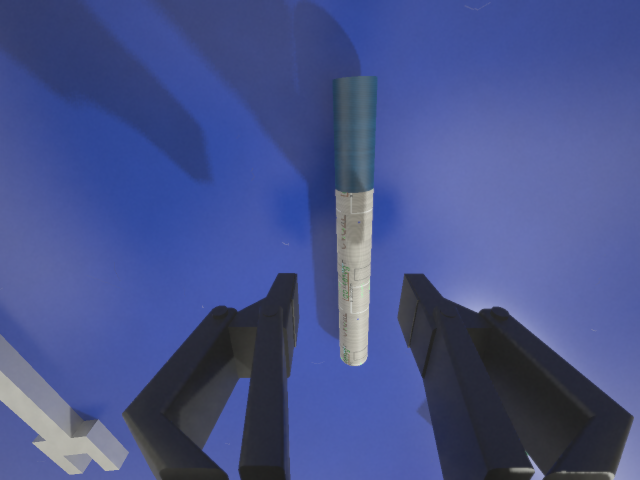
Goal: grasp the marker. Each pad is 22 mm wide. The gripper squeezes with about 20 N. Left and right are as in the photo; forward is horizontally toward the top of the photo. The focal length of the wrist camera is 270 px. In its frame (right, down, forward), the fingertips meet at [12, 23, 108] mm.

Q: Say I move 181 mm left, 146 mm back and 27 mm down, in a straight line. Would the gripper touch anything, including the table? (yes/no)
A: yes
